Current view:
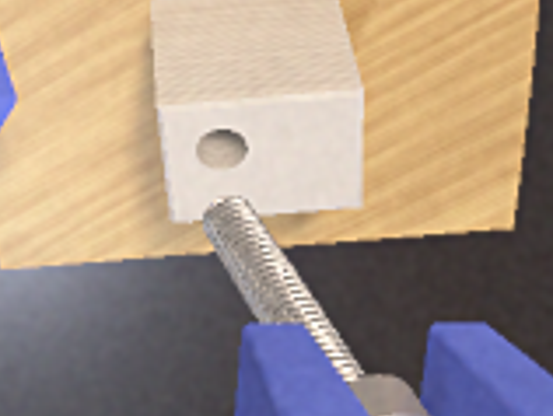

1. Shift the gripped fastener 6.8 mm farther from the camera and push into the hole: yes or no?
No. Tilt the gripped fastener's rear end 17° left and 7° farther from the camera, pivoting on its tip. Then make that move, and guide it straight in.
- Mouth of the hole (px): (221, 149)
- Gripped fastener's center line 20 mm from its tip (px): (277, 295)
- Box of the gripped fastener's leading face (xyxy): [201, 194, 250, 239]
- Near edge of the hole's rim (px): (219, 129)
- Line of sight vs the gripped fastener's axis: 39°
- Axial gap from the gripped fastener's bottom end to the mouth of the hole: 23.8 mm
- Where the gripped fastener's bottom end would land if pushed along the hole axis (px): (215, 117)
